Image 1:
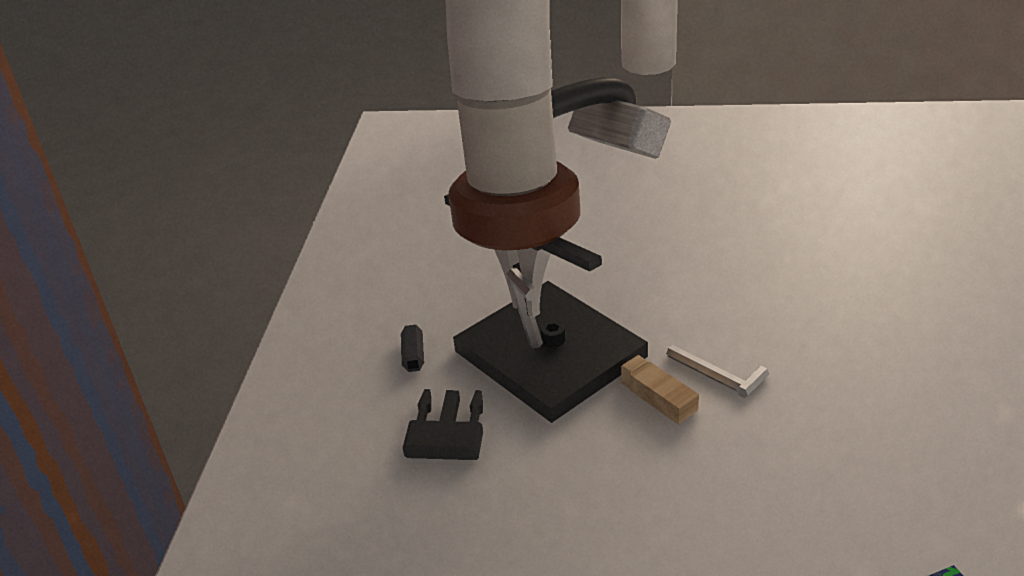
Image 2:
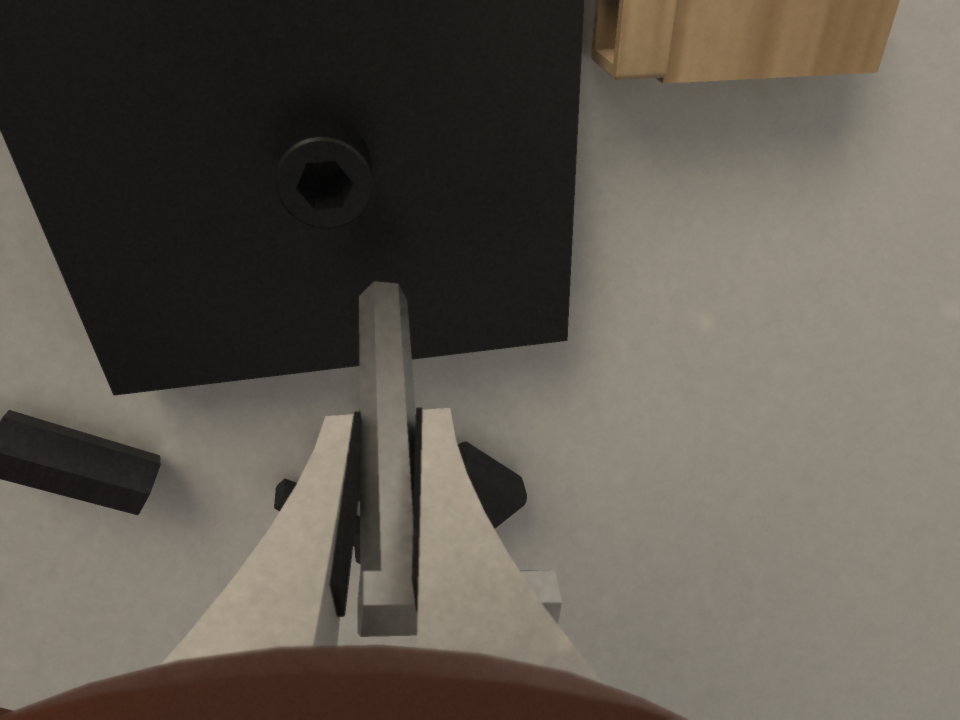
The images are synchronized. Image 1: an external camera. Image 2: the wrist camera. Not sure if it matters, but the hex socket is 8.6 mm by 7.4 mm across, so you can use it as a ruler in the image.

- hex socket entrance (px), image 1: (552, 327)
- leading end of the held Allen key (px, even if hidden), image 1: (536, 344)
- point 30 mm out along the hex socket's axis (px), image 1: (550, 287)
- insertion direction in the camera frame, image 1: [0.07, 0.79, 0.61]
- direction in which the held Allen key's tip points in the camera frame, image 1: [0.23, 0.72, 0.65]
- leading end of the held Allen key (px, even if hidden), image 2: (383, 296)
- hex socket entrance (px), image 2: (324, 185)
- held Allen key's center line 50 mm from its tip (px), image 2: (394, 575)
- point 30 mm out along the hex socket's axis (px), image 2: (322, 283)
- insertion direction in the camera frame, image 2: [-0.16, -0.58, 0.80]
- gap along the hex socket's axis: 2 mm
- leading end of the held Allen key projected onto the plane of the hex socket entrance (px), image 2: (382, 289)
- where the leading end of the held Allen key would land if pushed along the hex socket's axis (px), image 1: (536, 347)
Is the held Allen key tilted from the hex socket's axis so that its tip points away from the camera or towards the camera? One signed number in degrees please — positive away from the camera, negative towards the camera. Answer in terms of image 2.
-10
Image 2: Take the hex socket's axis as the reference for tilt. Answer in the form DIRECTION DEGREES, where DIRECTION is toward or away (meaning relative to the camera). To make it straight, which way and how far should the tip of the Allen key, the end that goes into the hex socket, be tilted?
away 10
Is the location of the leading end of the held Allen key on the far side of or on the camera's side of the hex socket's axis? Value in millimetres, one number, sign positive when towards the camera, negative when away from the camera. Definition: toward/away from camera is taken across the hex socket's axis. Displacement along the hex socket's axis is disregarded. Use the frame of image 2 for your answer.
-18
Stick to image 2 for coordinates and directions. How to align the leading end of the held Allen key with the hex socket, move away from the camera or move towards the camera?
towards
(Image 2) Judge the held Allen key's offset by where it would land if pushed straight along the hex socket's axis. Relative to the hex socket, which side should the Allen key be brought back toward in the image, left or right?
Left
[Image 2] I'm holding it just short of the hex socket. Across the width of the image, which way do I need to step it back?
To the left.
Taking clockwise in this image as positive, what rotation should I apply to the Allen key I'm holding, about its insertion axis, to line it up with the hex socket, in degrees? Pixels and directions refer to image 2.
-13°
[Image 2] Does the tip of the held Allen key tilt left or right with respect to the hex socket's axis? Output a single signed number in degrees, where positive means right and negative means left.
2
